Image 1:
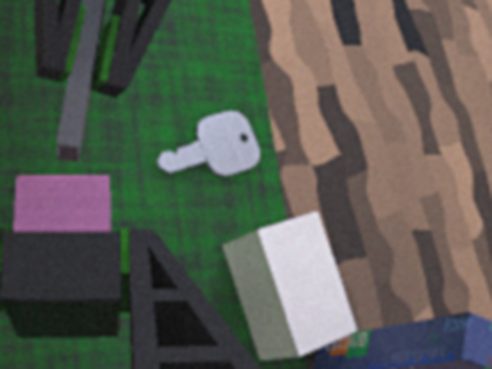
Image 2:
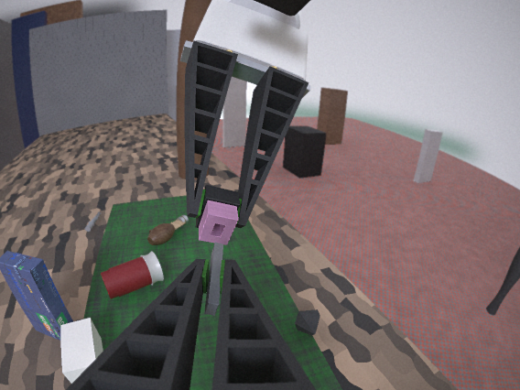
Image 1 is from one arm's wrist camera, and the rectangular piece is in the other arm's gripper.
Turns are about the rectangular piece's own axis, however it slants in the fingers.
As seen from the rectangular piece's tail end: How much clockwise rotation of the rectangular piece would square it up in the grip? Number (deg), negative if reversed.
-15

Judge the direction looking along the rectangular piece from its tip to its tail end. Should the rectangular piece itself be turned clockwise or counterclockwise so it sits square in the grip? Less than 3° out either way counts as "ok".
clockwise
